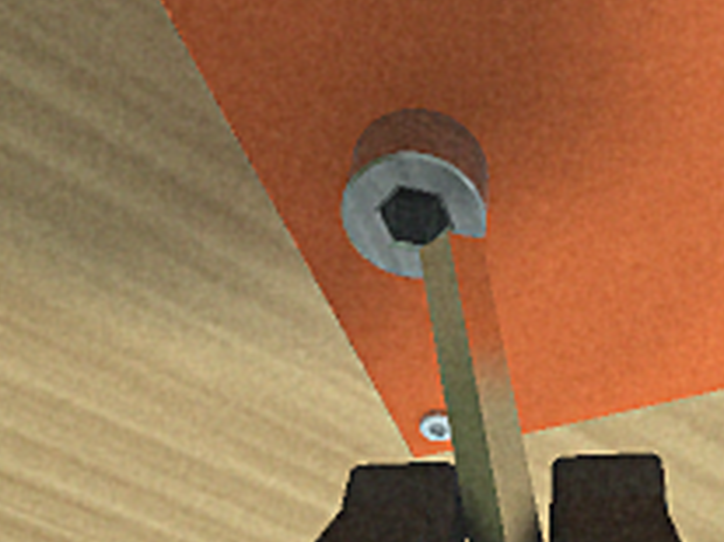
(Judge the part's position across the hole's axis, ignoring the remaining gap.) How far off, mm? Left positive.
-3.9 mm
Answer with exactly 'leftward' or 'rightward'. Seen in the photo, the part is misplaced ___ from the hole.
rightward
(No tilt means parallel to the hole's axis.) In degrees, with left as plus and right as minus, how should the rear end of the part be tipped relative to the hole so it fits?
+13.3°
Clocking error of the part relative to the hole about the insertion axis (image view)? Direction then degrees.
CW 12.5 deg
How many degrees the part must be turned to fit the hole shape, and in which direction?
12.5° counterclockwise
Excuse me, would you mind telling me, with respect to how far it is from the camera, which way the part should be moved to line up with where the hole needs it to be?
Farther from the camera
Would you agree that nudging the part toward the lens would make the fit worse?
Yes
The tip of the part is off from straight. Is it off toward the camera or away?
toward
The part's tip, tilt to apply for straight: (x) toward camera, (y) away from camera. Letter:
y
